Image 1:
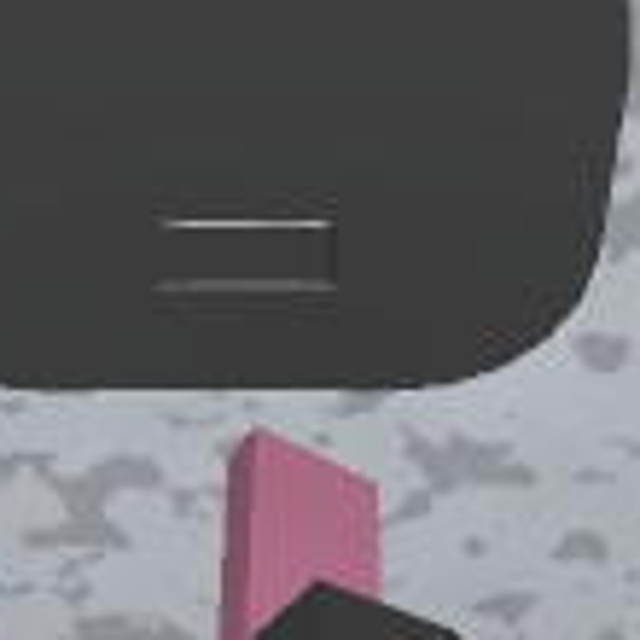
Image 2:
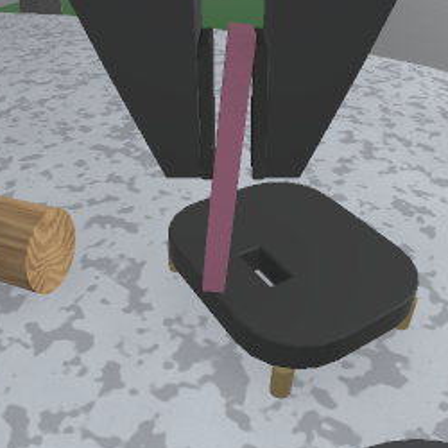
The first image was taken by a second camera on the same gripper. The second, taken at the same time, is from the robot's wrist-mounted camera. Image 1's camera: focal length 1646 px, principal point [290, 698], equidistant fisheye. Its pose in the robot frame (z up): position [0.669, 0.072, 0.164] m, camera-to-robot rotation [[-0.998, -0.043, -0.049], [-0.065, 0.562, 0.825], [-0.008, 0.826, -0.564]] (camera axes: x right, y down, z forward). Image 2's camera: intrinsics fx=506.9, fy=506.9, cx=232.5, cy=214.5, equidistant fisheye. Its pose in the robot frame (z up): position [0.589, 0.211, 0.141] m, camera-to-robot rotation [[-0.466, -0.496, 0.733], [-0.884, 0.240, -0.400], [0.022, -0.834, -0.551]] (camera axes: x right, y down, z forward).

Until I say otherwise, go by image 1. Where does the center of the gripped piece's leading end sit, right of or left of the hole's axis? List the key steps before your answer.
Leading end at [303, 471], hole at [244, 256]
Gap along the axis ≈ 7.8 mm
Pushed straight in, it lands at [303, 405]
Its miss has a component of 62.9 px right
Scale that way ≈ 12.07 px/mm
Offset = 62.9 / 12.07 = 5.2 mm
=> Right

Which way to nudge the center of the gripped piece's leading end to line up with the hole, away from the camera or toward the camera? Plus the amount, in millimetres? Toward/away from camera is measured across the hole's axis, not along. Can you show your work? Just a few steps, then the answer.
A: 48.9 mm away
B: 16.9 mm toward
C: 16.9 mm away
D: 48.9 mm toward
Image 1: leading end at [303, 471], hole at [244, 256]
Image 2: leading end at [213, 274], hole at [265, 264]
Let g be the gap along the axis, d the offset away from image 1's camera, and s the offset to the right in image 1
s ≈ 5.2 mm
In image 1 it looks 17.8 mm out along the axis: 0.65 g + 0.76 d - 0.02 s = 17.8
In image 2 it looks -2.8 mm out along the axis: 0.78 g - 0.37 d - 0.51 s = -2.8
Solving: g = 7.8 mm, d = 16.9 mm
=> B

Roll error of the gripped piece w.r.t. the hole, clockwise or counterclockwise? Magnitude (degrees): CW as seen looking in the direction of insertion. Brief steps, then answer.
Across its leading end, its midline runs from [241, 442] to [363, 499]
Matched to the hole, that would run from [232, 470] to [374, 472]
So it's rolled about 32° clockwise
=> Clockwise, 32 deg
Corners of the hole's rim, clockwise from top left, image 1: [156, 227], [330, 226], [329, 285], [160, 285]
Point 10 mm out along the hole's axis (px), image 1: [240, 341]
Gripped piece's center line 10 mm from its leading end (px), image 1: [302, 555]
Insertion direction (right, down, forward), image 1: [0.01, -0.83, 0.56]
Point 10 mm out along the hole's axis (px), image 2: [267, 231]
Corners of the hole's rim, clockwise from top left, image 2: [239, 253], [259, 246], [292, 276], [270, 285]
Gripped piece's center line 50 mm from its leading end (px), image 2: [241, 33]
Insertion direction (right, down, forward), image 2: [-0.02, 0.83, 0.55]
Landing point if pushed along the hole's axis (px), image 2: [213, 300]
